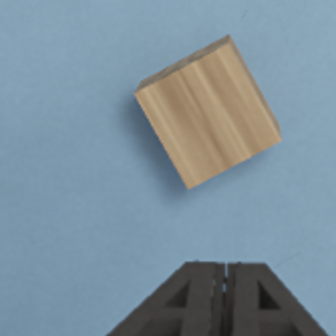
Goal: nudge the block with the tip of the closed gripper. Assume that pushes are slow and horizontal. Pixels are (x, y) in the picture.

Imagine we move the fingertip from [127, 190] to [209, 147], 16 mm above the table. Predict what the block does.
It slides, and turns counterclockwise by about 25° (seen from above).
